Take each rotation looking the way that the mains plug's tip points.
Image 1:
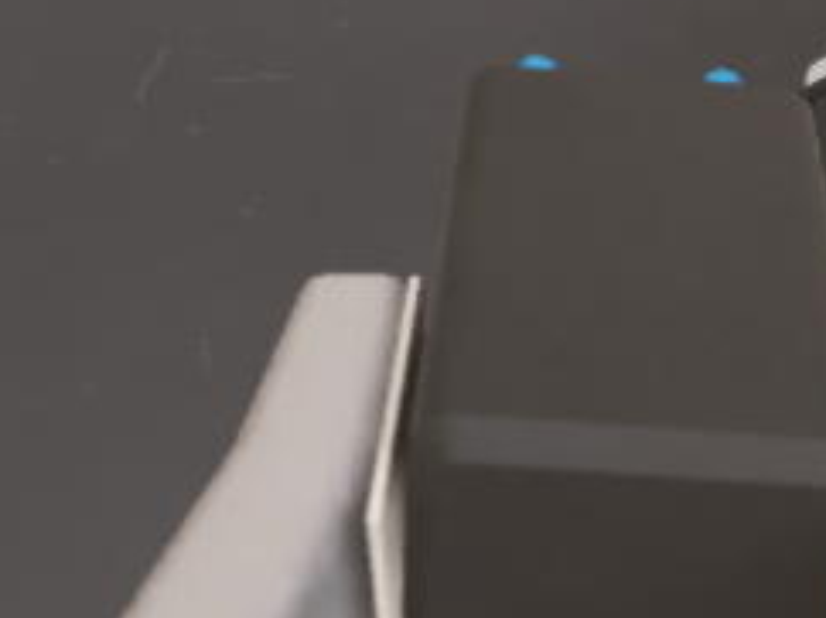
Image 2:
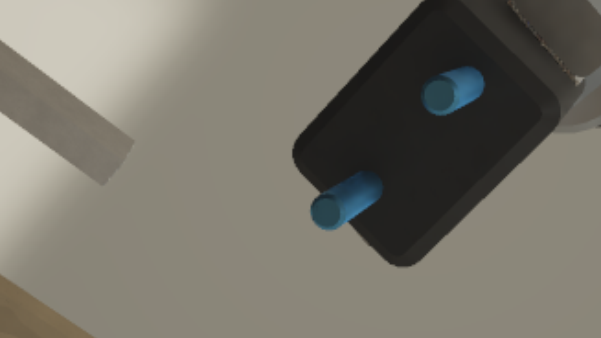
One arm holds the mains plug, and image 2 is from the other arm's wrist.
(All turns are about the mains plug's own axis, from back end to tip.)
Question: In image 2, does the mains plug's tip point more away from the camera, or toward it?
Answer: Toward

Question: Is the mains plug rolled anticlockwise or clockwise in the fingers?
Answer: Clockwise

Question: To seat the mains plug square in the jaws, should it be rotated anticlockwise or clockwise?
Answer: Anticlockwise
